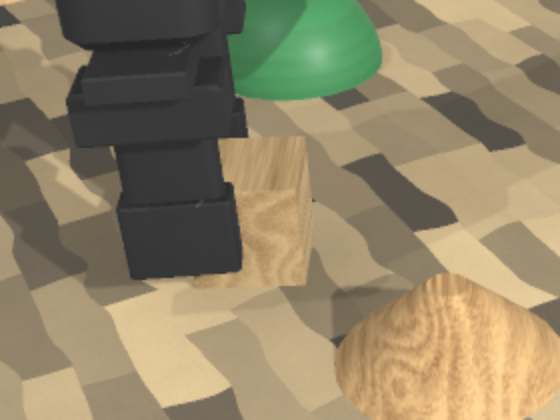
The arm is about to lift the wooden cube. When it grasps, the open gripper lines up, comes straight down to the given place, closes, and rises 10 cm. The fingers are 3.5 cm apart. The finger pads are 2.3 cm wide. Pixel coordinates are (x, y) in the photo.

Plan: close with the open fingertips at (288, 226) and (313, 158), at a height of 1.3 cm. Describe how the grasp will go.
A finger hits the wooden cube on the way in.
